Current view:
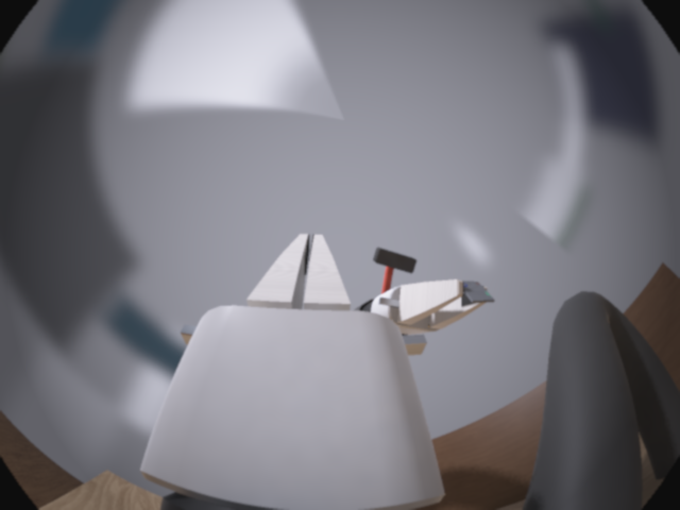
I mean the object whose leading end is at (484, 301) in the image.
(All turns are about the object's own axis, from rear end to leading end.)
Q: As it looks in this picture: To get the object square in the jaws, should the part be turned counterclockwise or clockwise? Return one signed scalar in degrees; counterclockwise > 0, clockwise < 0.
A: -10.6
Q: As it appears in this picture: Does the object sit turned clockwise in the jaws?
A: No
